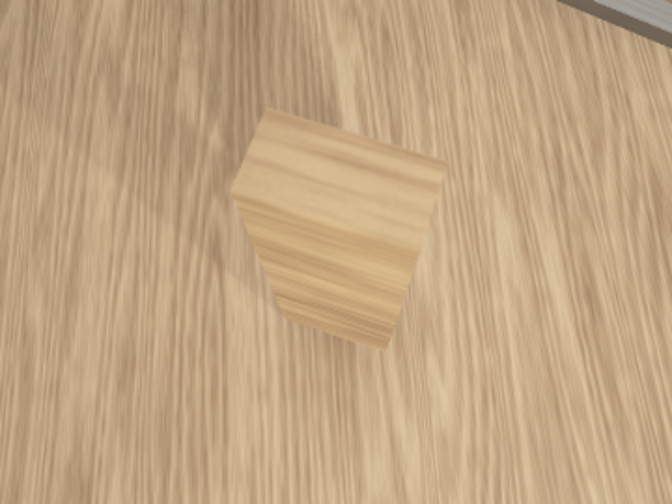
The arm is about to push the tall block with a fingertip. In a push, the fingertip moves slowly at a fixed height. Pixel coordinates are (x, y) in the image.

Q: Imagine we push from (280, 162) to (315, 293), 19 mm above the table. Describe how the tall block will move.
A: It slides, and turns counterclockwise by about 30° (seen from above).
